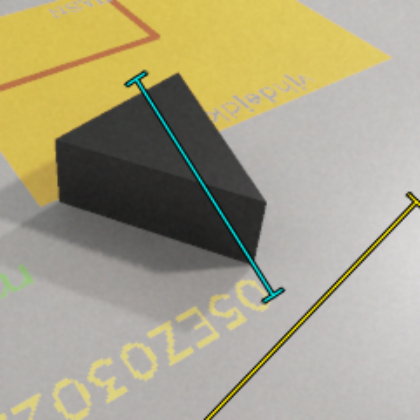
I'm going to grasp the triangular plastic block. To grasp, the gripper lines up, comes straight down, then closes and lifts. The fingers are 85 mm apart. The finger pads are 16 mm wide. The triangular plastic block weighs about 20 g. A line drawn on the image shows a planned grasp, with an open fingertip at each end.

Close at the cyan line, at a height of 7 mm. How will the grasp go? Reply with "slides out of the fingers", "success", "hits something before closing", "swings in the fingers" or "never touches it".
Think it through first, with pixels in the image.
Open fingertips: [136, 79] and [273, 295]
Way in: clear.
The fingers overlap it by 14 mm from their tips.
Width at the pads: 51 mm
Once gripped, the pads press on it head-on.
Weight: about 20 g
Center of mass: [162, 165], 10 mm horizontally from the middle of where it's gripped
The pads can hold that.
Answer: success
